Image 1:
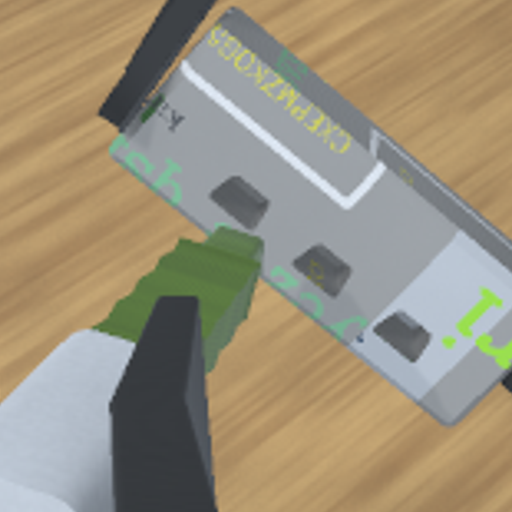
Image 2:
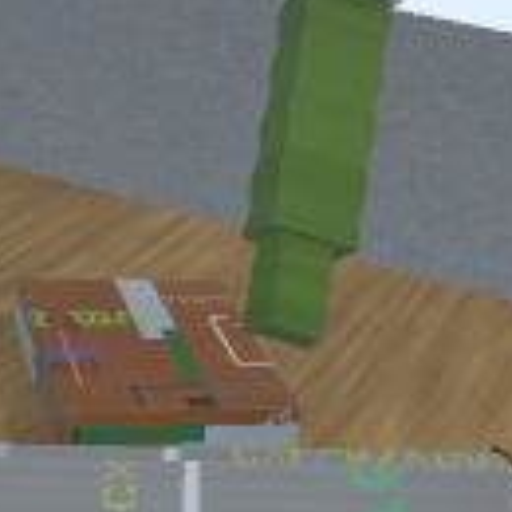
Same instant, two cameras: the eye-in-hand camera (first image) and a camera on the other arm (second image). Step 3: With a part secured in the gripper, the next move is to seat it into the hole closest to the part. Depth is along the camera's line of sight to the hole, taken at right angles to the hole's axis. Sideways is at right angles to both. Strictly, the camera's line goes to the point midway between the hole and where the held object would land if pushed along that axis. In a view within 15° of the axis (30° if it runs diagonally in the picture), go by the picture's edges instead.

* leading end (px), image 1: [237, 249]
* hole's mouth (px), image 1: [241, 201]
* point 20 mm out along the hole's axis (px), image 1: [217, 259]
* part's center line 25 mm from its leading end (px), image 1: [177, 322]
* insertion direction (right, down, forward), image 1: [0.01, -0.23, 0.97]
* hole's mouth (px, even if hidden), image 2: [301, 479]
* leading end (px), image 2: [285, 335]
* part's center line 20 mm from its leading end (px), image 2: [311, 170]
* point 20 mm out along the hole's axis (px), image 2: [301, 300]
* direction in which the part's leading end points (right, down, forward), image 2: [-0.18, 0.92, -0.35]
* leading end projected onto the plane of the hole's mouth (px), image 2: [284, 477]
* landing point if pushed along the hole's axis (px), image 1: [253, 204]
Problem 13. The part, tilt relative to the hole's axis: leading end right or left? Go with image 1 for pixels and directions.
right
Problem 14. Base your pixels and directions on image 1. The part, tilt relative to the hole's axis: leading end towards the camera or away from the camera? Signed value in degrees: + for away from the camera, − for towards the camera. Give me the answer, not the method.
3
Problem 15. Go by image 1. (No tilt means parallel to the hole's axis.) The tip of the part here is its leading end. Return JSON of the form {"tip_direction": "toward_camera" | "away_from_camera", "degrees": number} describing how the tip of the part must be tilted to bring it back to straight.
{"tip_direction": "toward_camera", "degrees": 3}
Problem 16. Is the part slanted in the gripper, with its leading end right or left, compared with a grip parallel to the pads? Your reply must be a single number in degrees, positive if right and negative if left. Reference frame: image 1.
8
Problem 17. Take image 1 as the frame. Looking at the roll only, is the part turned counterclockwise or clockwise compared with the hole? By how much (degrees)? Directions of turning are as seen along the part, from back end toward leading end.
27 degrees counterclockwise
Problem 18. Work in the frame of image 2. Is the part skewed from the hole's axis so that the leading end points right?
no
